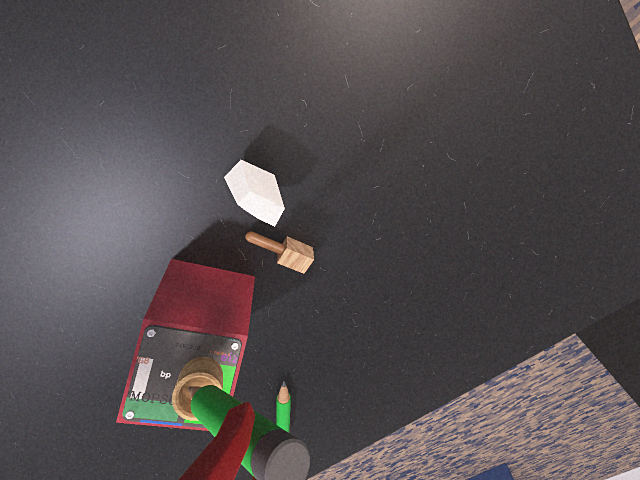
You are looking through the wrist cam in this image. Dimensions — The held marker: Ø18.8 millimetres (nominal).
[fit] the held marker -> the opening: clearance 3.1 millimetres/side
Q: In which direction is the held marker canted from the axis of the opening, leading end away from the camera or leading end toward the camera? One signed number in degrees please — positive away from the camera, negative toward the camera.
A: 12
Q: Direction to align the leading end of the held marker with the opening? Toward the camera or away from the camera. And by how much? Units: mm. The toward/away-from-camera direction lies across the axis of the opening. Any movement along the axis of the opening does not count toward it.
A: 6 mm away
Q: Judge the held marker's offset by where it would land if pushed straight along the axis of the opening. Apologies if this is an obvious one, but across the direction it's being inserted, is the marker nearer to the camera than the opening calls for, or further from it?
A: nearer
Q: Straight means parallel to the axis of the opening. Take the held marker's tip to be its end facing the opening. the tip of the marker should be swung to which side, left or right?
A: right
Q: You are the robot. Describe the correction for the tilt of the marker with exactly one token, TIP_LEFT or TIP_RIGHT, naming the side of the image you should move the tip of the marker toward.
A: TIP_RIGHT
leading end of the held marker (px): (189, 388)
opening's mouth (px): (197, 396)
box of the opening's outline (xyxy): [178, 378, 216, 415]
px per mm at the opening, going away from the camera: 1.5
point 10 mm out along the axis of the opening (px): (196, 403)
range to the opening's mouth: 26.7 cm
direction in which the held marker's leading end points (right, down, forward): [-0.58, 0.14, 0.80]
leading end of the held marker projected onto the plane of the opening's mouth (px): (190, 386)
